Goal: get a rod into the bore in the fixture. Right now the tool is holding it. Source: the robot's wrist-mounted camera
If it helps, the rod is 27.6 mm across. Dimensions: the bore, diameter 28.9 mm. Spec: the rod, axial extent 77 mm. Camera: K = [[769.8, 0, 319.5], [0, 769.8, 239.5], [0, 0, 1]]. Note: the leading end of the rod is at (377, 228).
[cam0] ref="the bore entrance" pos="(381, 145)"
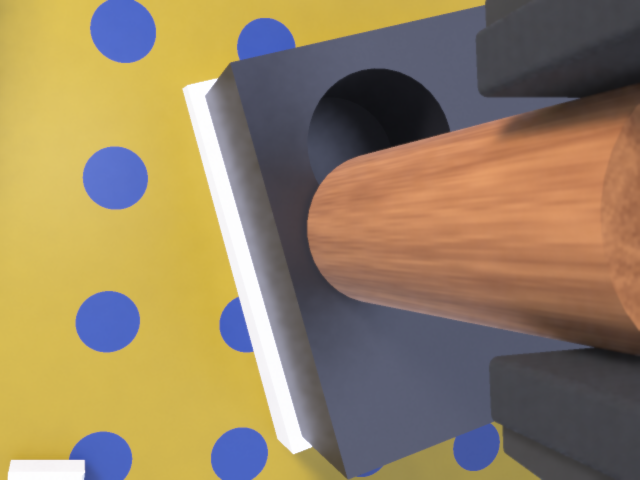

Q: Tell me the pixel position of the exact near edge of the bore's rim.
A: (309, 158)

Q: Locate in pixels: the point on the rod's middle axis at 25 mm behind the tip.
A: (443, 226)

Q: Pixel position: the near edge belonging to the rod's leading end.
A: (308, 243)

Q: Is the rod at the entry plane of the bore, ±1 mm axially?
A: yes

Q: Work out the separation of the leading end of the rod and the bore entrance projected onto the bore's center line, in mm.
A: 1.0

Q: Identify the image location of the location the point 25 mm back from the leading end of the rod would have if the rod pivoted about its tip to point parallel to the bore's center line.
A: (435, 225)

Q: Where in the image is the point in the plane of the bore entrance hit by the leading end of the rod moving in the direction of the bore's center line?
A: (375, 228)

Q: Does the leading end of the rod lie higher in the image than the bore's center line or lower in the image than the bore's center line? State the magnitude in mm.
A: 15.0 mm lower

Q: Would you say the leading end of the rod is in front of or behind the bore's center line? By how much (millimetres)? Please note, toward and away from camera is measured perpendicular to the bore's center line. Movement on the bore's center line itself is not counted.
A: 4.2 mm in front

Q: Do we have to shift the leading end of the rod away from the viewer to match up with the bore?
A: yes

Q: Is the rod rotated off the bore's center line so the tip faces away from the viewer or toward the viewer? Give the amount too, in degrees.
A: 3° toward

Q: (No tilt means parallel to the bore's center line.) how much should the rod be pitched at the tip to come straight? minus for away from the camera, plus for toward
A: -3°
